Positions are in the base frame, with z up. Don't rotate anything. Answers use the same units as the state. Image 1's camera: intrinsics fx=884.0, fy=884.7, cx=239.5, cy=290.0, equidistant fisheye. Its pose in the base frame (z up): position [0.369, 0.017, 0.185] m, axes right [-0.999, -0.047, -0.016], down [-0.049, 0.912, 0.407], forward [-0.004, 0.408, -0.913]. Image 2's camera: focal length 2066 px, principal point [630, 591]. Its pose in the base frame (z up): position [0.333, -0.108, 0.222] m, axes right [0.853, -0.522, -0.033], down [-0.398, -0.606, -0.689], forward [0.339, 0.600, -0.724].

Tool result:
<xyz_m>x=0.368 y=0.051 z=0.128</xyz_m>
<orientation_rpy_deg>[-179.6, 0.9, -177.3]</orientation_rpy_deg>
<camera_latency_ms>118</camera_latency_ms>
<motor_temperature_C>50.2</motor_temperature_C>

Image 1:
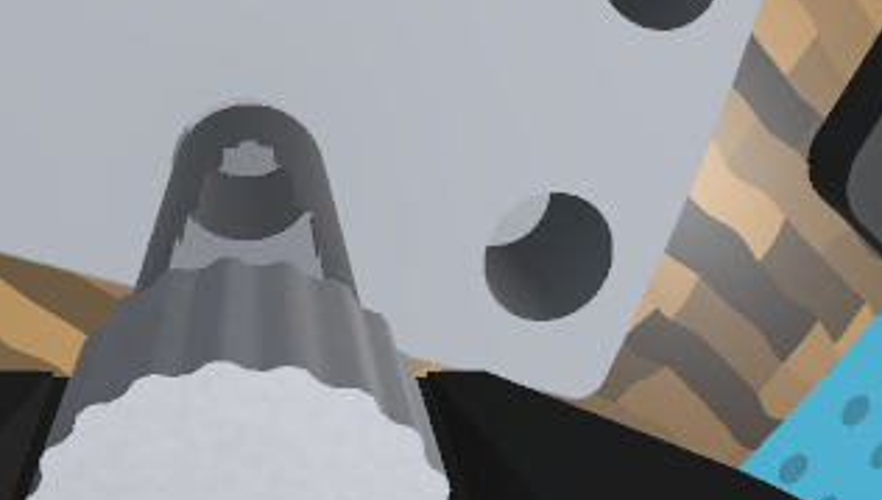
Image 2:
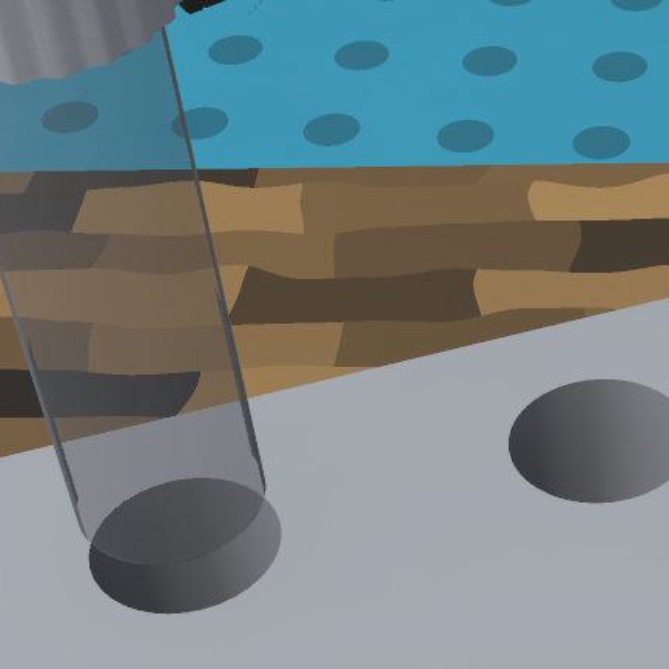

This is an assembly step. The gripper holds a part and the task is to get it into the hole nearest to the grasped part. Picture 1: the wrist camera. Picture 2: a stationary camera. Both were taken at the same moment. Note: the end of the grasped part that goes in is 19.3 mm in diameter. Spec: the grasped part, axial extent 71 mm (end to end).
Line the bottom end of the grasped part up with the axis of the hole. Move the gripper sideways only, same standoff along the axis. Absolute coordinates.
x=0.368 y=0.052 z=0.128
